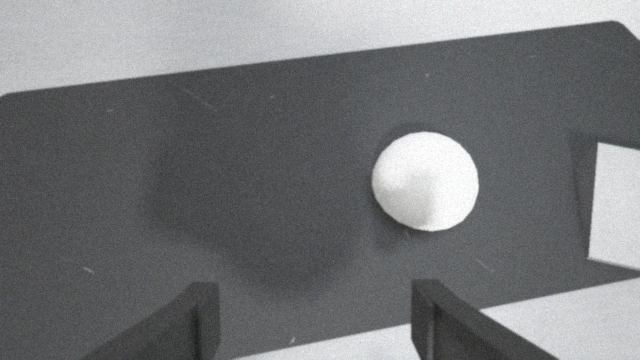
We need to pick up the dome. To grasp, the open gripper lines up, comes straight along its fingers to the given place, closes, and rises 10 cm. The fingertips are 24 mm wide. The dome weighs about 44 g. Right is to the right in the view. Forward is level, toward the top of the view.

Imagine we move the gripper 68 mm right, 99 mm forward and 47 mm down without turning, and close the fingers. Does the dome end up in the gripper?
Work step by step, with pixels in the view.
Open fingertips: (368, 167) and (484, 166)
Their height above the table: 14 mm
Way in: clear.
The fingers overlap it by 24 mm from their tips.
Width at the pads: 61 mm
Once gripped, the pads press on it about 15° from head-on.
Weight: about 44 g
Center of mass: (427, 173)
The pads can hold that.
Answer: Yes.

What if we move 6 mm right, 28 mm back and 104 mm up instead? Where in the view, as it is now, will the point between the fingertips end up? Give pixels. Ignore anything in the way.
(360, 324)

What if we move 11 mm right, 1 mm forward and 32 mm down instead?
(340, 325)

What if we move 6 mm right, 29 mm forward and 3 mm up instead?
(331, 235)
